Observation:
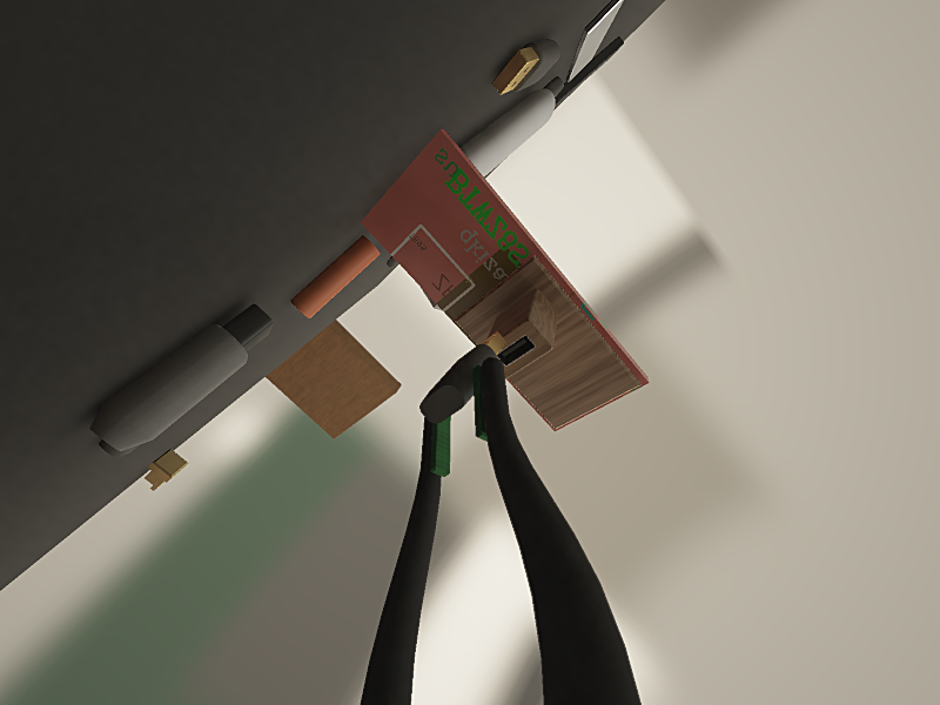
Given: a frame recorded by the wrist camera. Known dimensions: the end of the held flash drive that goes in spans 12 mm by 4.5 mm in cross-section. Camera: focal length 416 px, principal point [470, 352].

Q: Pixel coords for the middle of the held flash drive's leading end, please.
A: [488, 346]
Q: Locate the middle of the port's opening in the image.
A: [515, 351]
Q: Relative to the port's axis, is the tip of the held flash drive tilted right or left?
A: right
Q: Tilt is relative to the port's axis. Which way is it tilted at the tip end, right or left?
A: right
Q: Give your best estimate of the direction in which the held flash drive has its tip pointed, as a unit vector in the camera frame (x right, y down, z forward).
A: [0.35, -0.40, 0.84]
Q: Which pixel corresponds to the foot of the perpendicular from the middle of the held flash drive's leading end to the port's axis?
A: [514, 354]
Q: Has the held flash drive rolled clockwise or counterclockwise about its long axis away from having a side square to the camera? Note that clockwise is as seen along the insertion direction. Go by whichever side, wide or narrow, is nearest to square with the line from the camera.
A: clockwise
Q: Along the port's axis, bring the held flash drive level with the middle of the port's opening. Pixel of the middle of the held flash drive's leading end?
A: [490, 342]
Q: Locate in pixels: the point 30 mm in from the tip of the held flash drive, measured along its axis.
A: [452, 391]
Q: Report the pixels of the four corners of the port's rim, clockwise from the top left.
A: [496, 355], [525, 335], [535, 346], [506, 366]
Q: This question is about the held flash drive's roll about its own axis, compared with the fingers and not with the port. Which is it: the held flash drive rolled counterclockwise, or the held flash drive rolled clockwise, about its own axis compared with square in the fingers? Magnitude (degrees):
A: clockwise, 5°
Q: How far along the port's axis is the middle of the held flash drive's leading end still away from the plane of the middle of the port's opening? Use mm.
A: 2 mm
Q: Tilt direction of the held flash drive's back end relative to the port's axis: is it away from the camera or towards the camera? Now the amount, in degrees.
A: towards, 2°
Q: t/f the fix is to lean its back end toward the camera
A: false
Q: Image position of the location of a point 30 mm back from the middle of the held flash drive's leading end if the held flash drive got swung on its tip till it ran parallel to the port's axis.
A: [465, 400]
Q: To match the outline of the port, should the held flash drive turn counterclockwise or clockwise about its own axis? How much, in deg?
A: clockwise, 1°
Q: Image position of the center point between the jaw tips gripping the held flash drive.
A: [461, 387]
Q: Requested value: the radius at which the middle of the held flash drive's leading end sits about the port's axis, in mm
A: 9 mm
